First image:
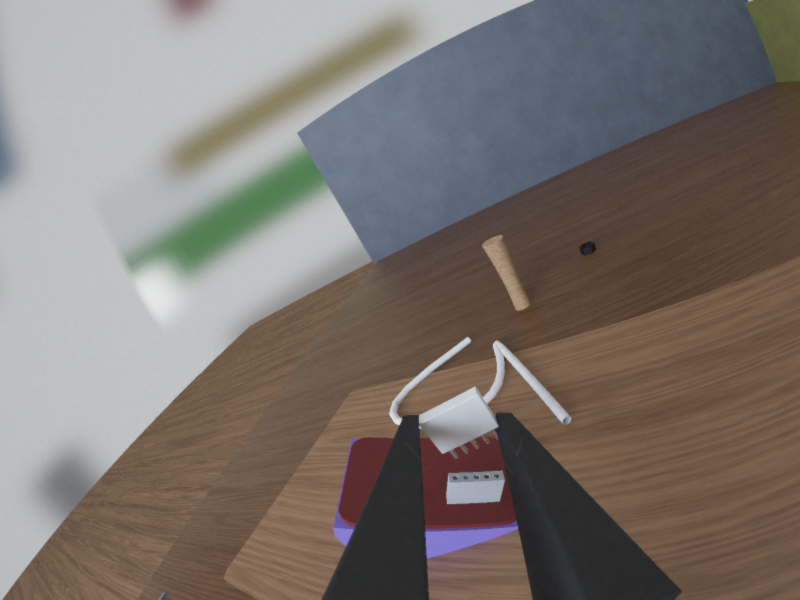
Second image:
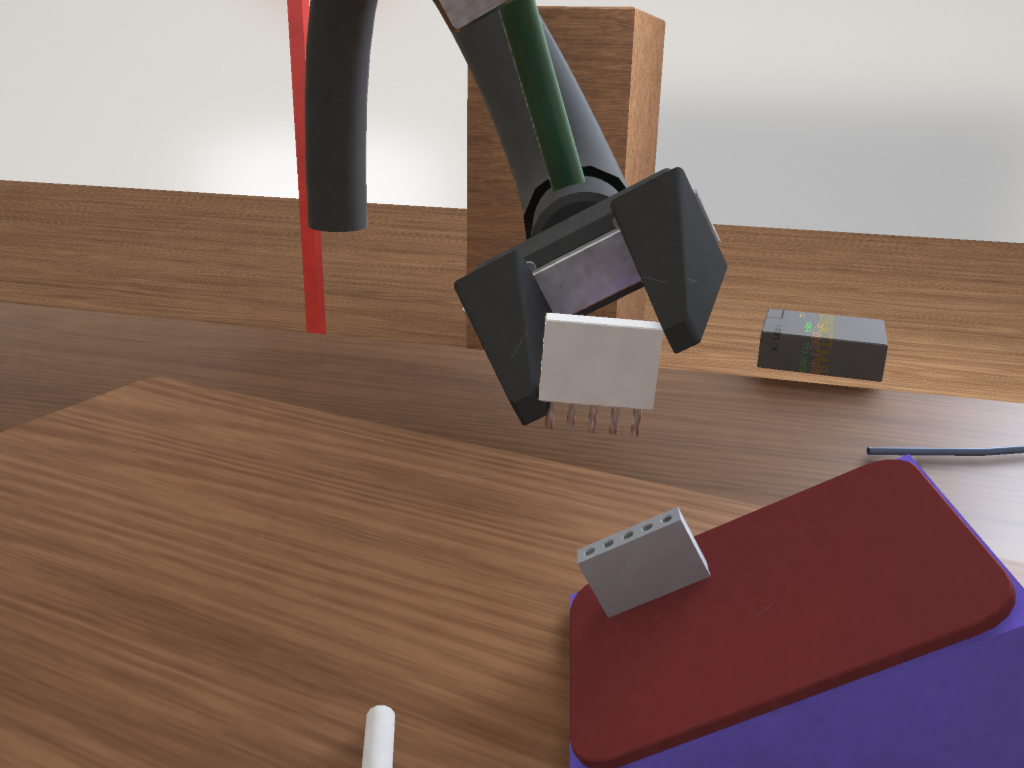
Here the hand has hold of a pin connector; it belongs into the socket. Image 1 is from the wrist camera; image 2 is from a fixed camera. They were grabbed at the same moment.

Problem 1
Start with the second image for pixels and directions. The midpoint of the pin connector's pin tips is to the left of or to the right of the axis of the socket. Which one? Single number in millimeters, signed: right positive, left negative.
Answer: +4.2
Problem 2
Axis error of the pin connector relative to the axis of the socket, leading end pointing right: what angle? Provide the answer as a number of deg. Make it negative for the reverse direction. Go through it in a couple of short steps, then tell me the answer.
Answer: Leading end at (591, 431)
20 mm back along its center line: (600, 350)
If it were straight, that would be at (553, 359)
The difference has a component of 45.7 px right
At about 4.36 px/mm, that's 45.7 / 4.36 = 10.5 mm
Its back end leans asin(10.5 / 20) = 32° that way, so its leading end points left
=> -32
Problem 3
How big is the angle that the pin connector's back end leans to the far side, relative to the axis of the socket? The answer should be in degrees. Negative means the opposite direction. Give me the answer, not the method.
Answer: -6
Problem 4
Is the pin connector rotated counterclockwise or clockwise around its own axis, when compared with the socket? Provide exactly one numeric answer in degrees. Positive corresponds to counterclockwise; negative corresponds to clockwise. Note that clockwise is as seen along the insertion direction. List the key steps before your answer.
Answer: Across its leading end, its midline runs from (544, 427) to (638, 435)
Matched to the socket, that would run from (544, 426) to (638, 435)
So it's rolled about 1° counterclockwise
=> +1
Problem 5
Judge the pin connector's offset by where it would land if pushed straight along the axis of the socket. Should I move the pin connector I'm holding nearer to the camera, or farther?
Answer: I should move it nearer.
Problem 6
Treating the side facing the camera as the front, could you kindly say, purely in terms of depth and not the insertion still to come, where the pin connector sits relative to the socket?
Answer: Behind it
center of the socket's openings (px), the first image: (476, 476)
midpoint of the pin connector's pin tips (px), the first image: (477, 447)
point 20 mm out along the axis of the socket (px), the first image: (481, 447)
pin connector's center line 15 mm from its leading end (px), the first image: (461, 425)
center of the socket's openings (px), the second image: (627, 535)
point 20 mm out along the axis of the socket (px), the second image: (590, 466)
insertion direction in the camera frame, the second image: [0.47, 0.84, 0.27]
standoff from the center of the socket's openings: 25.6 mm
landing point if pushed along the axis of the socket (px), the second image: (638, 517)
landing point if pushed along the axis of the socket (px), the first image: (471, 486)
